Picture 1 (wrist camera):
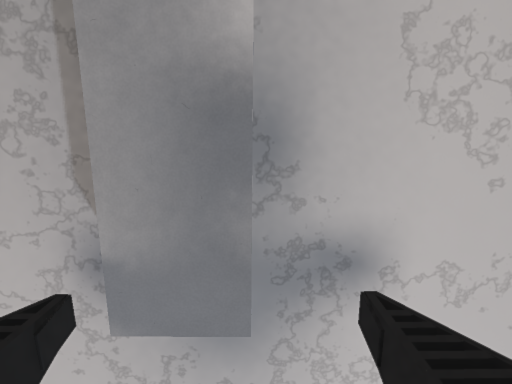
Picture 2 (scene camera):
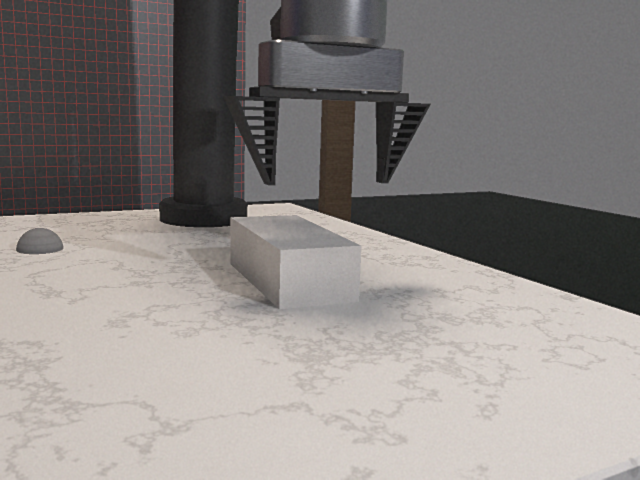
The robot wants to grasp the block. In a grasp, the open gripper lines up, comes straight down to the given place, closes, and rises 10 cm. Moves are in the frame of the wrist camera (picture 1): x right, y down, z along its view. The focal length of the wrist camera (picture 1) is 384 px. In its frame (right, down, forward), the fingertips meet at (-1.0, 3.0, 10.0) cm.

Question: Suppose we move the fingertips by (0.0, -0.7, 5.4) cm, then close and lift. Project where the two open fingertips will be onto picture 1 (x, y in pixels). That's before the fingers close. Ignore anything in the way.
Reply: (138, 252) and (322, 250)

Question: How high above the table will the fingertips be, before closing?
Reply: 1.6 cm

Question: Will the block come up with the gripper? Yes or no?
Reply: No

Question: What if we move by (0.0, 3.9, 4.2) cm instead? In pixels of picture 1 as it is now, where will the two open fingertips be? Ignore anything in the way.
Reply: (128, 381) and (328, 379)

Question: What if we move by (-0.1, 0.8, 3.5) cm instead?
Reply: (117, 301) and (328, 299)

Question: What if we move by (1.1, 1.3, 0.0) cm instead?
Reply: (116, 361) and (400, 358)

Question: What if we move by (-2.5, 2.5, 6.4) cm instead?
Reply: (86, 322) and (260, 321)
